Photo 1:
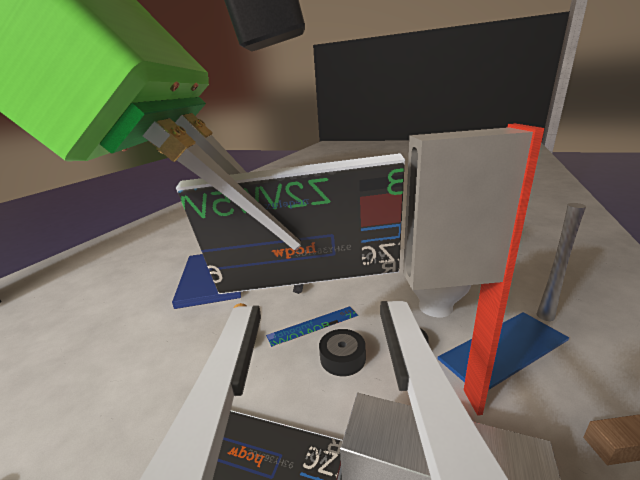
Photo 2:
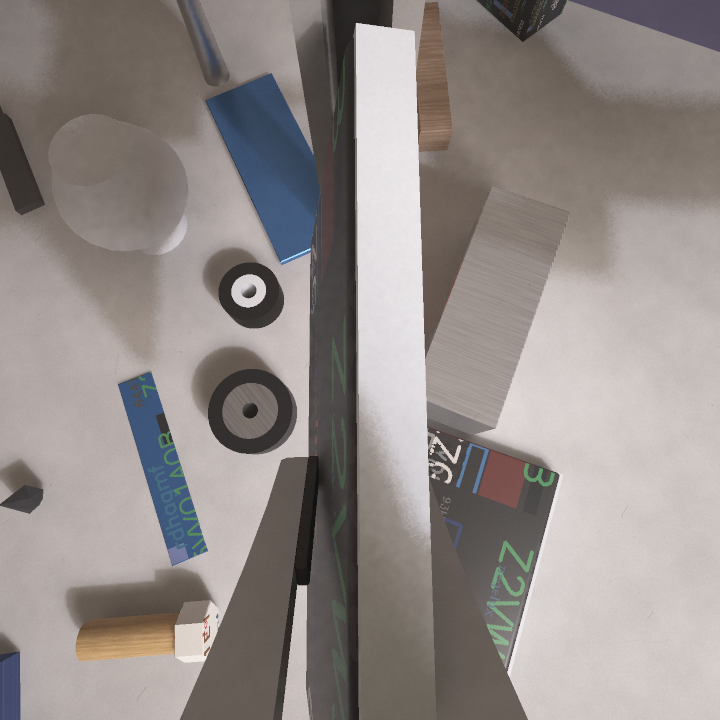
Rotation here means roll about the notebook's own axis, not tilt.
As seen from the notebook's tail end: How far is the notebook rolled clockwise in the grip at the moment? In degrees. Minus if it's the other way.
11
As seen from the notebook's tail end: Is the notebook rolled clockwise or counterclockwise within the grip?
Clockwise
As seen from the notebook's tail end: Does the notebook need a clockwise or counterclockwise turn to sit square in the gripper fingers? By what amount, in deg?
11° counterclockwise
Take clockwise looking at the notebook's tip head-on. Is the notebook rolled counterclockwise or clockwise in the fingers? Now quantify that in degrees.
11° counterclockwise
